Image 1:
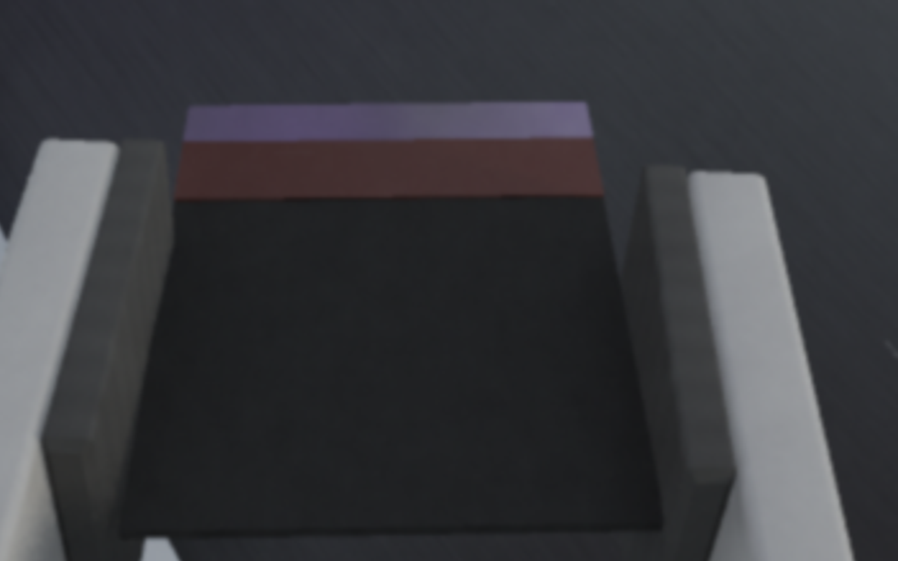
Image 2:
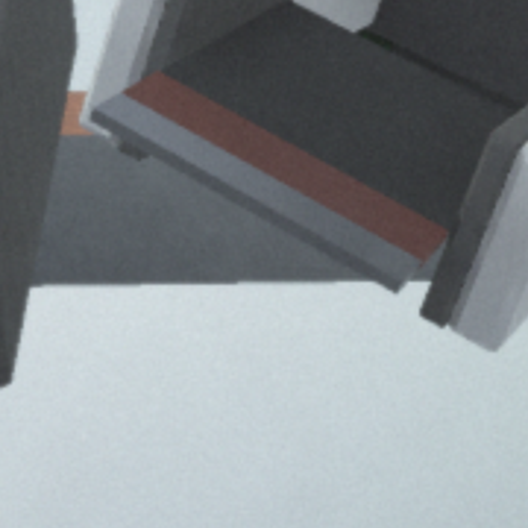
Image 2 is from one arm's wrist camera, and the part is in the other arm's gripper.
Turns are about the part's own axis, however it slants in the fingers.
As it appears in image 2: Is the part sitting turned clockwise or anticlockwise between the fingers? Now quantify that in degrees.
2 deg clockwise
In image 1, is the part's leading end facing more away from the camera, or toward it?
away
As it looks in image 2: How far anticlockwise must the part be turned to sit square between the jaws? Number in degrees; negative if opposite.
2
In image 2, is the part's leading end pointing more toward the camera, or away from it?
toward
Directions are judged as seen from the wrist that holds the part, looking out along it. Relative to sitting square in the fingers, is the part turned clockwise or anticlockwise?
anticlockwise
